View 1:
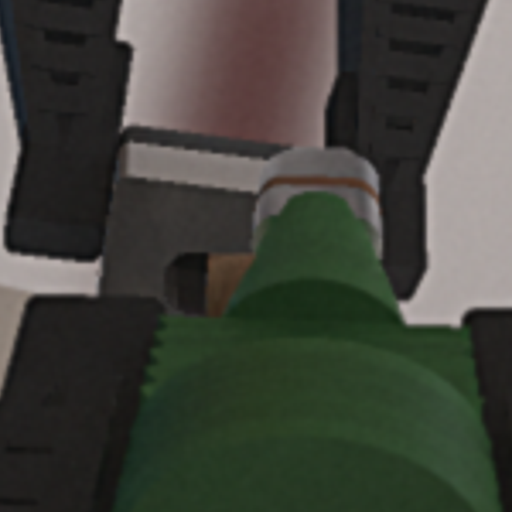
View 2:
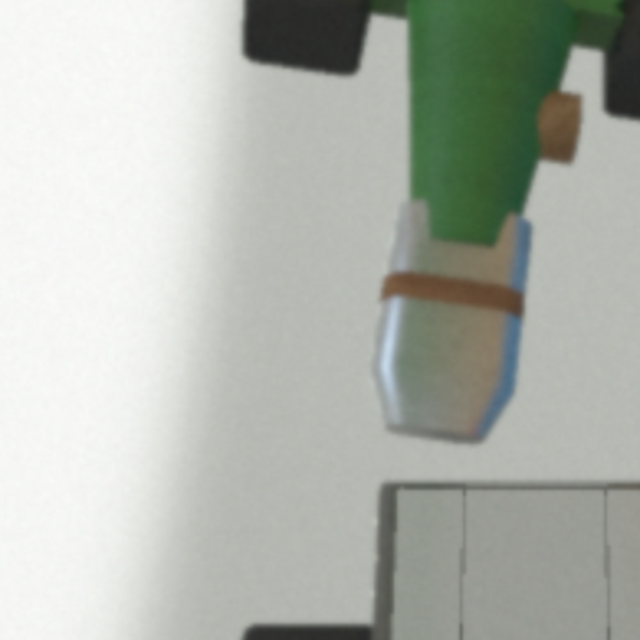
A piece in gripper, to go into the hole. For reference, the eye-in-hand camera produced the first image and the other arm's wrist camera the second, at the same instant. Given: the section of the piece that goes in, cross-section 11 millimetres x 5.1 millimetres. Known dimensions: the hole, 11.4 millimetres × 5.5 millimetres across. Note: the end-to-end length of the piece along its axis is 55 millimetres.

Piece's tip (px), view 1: (319, 165)
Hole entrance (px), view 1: (222, 286)
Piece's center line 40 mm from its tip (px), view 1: (311, 408)
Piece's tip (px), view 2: (434, 434)
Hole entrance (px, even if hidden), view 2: (534, 485)
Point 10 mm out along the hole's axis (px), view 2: (534, 354)
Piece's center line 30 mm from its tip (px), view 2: (485, 67)
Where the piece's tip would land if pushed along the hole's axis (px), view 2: (432, 480)
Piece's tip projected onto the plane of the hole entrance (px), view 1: (315, 158)
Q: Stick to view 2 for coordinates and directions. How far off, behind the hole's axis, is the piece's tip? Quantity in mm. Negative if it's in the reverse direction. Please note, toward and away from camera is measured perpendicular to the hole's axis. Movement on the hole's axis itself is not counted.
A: -12.2
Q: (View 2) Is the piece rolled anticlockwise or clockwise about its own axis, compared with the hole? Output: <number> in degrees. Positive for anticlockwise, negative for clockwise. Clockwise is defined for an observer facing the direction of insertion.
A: +8
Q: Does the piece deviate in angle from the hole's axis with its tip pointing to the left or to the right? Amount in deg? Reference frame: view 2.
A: Left, 6°
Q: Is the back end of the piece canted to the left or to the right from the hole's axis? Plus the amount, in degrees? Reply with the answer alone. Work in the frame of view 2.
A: Right, 6°
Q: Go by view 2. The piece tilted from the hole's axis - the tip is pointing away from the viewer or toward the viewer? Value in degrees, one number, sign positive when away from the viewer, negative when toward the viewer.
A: -10
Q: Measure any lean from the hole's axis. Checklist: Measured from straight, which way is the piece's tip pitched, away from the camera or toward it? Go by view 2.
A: The tip is pitched 10° toward the camera.
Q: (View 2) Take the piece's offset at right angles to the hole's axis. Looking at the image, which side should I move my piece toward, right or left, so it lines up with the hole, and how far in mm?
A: Right, 7.6 mm
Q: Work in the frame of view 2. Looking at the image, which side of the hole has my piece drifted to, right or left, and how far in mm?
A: Left, 7.6 mm
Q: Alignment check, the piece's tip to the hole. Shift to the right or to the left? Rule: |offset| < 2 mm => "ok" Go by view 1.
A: Left
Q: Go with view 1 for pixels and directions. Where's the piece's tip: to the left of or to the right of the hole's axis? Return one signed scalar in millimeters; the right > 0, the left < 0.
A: +11.9
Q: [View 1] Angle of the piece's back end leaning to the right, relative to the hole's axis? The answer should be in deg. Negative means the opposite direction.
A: -10
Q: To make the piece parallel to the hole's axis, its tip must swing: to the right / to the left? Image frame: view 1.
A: Left
